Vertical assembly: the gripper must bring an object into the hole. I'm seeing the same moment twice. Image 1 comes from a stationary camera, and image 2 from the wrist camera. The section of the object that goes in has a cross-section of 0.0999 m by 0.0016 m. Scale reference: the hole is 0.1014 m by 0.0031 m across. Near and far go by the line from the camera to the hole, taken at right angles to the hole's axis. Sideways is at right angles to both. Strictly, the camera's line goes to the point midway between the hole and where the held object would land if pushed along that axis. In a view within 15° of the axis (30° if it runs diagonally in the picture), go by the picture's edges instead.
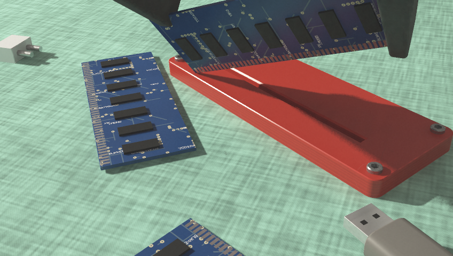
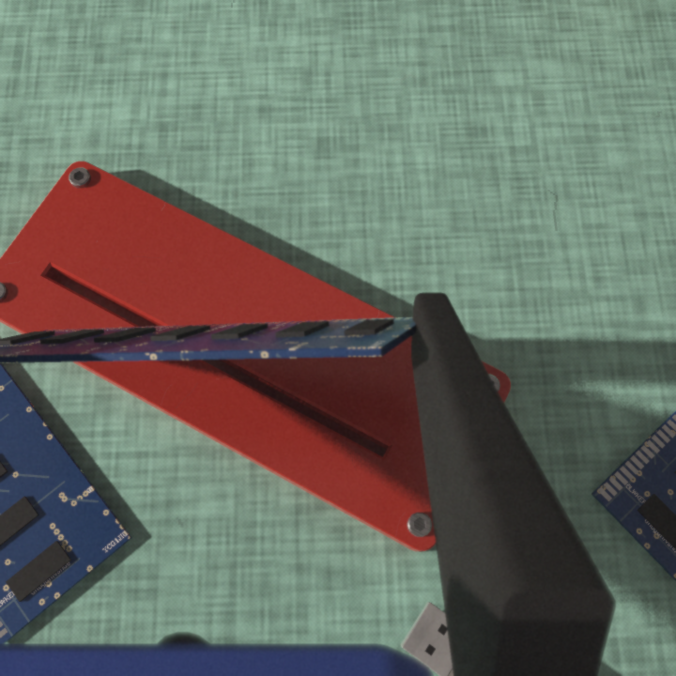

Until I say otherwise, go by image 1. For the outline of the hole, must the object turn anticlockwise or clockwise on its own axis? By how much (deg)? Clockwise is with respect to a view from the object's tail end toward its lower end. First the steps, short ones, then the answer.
Across its lower end, its midline runs from (200, 71) to (396, 44)
Matched to the hole, that would run from (222, 34) to (373, 92)
So it's rolled about 28° anticlockwise
Final answer: Clockwise, 28 deg

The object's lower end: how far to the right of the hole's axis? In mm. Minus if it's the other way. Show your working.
Lower end at (287, 59), hole at (273, 92)
Gap along the axis ≈ 16.1 mm
Pushed straight in, it lands at (286, 91)
Its miss has a component of 12.2 px to the right
Scale that way ≈ 2.22 px/mm
Offset = 12.2 / 2.22 = 5.5 mm
Final answer: 5.5

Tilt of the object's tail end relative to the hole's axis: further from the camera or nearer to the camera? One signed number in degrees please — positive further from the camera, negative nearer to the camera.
-21

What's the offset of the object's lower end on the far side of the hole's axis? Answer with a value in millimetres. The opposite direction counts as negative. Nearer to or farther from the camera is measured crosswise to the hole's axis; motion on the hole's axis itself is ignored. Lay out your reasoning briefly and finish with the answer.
Image 1: lower end at (287, 59), hole at (273, 92)
Image 2: lower end at (220, 327), hole at (209, 356)
Let g be the gap along the axis, d the offset away from image 1's camera, and s the offset to the right in image 1
s ≈ 5.5 mm
In image 1 it looks 14.5 mm out along the axis: 0.87 g + 0.48 d - 0.01 s = 14.5
In image 2 it looks 4.9 mm out along the axis: 0.33 g + 0.92 d - 0.22 s = 4.9
Solving: g = 16.3 mm, d = 0.8 mm
Final answer: 0.8
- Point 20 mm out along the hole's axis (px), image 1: (274, 52)
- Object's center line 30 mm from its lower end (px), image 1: (255, 11)
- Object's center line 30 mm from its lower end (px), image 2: (149, 349)
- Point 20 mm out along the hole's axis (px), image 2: (195, 332)
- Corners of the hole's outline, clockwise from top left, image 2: (54, 267), (384, 443), (378, 454), (47, 276)
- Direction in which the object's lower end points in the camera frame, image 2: [0.32, -0.16, 0.94]
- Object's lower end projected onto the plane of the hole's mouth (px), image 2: (229, 347)
